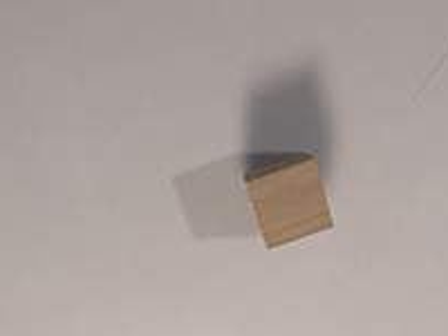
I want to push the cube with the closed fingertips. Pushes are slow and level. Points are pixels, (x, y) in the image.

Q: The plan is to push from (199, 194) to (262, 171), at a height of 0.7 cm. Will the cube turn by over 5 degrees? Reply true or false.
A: true
